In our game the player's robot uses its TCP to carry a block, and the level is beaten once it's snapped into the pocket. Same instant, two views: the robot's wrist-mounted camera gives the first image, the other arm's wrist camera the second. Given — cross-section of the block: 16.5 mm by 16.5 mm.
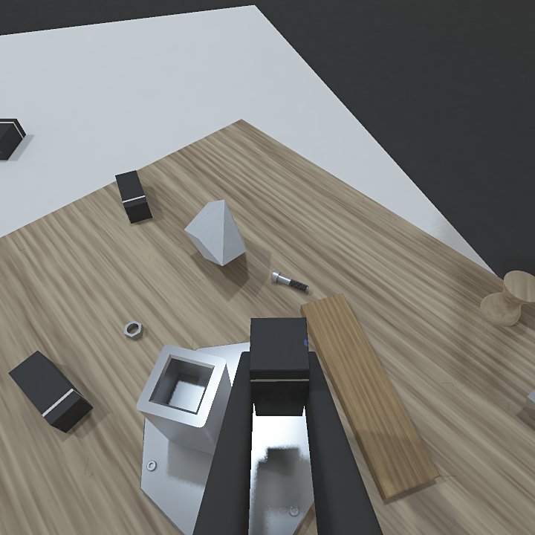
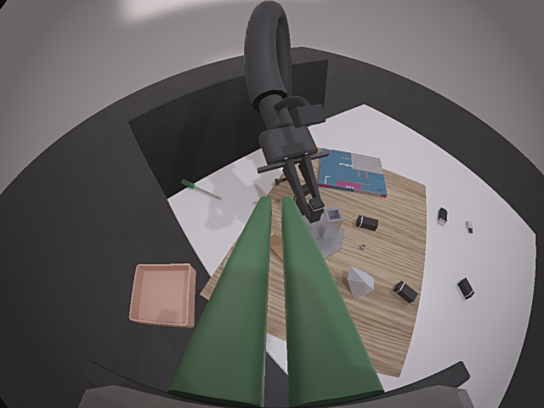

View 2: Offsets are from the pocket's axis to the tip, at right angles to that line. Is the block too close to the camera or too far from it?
Too close

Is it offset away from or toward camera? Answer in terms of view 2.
Toward

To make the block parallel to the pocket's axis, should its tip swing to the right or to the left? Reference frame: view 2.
right

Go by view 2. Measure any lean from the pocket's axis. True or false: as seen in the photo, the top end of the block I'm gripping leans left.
False

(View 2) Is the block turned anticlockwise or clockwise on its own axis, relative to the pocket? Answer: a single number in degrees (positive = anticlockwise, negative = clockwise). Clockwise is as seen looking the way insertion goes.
15

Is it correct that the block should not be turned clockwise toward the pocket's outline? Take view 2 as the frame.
No
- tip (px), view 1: (278, 393)
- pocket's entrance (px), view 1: (182, 383)
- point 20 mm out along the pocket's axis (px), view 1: (171, 362)
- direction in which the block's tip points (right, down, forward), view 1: [0.02, 0.63, 0.78]
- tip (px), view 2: (312, 218)
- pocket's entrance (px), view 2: (333, 214)
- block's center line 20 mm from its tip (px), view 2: (314, 210)
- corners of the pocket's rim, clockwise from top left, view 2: (327, 210), (337, 209), (340, 218), (330, 219)
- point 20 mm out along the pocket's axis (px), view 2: (336, 206)
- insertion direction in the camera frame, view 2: [0.02, 0.63, 0.78]
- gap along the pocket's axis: 2.5 mm
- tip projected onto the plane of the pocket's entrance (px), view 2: (312, 218)
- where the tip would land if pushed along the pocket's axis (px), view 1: (278, 395)
